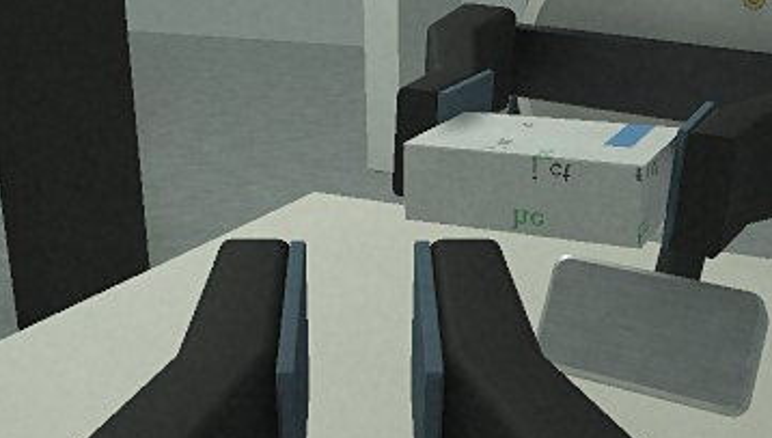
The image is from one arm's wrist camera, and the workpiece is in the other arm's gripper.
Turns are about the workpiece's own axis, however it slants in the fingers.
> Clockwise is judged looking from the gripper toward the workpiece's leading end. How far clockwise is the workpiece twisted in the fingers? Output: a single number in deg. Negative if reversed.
5
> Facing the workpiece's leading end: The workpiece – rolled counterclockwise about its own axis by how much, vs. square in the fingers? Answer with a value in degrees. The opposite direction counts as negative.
5
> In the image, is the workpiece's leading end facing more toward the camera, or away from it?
Toward
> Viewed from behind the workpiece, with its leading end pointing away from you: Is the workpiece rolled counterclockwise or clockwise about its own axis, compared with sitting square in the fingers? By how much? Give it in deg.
5° clockwise
